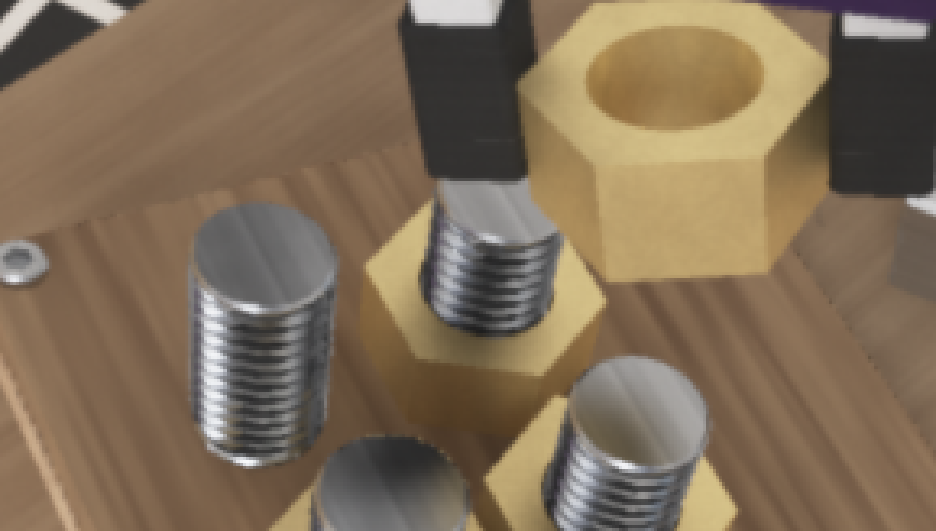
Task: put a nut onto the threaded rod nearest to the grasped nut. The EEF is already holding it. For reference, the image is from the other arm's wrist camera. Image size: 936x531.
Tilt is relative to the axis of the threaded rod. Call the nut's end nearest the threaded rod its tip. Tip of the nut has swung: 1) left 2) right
2
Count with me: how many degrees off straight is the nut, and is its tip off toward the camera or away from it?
5 degrees, toward the camera.
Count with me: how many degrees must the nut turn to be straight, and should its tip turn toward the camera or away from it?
5 degrees, away from the camera.
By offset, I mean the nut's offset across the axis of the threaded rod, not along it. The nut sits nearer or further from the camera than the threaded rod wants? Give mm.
Further, 6.9 mm.
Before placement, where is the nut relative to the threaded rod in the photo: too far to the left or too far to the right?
It's too far to the left.
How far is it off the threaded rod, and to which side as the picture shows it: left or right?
2.7 mm to the left
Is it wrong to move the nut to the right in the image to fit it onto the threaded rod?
No
